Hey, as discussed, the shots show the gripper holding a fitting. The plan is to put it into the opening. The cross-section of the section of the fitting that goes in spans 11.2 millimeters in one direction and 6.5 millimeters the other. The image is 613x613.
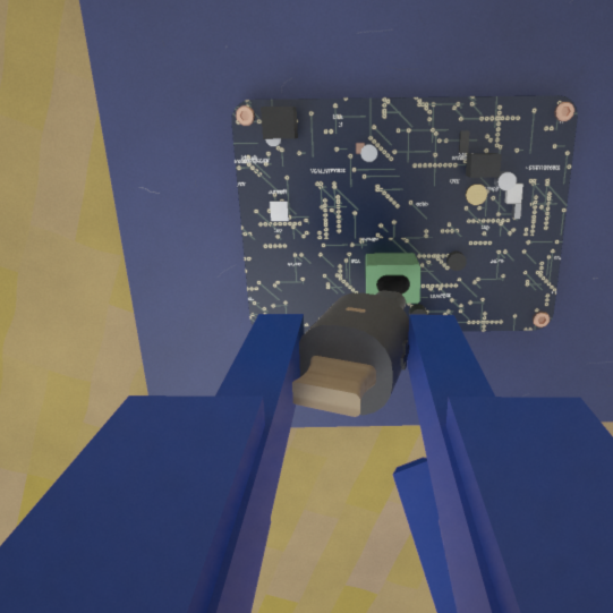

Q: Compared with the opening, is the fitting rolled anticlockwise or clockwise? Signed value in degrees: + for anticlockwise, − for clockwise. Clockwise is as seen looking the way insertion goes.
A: -1
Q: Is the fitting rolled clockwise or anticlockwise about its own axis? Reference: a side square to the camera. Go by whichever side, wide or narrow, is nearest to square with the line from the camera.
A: anticlockwise
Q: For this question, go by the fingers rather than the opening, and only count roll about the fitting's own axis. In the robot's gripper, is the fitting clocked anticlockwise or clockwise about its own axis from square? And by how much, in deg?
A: 0°
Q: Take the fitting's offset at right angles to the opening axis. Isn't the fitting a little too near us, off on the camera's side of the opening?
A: No
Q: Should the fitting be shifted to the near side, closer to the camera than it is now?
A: Yes
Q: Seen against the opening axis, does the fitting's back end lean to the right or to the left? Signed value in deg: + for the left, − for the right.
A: 18
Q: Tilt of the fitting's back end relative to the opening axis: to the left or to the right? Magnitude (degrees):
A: left, 18°
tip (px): x=391, y=298
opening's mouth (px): x=393, y=284
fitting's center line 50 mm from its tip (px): x=340, y=374
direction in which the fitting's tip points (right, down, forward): [0.30, -0.29, 0.91]
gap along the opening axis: 9.9 mm
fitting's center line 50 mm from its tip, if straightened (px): x=406, y=377
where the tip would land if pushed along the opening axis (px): x=389, y=288
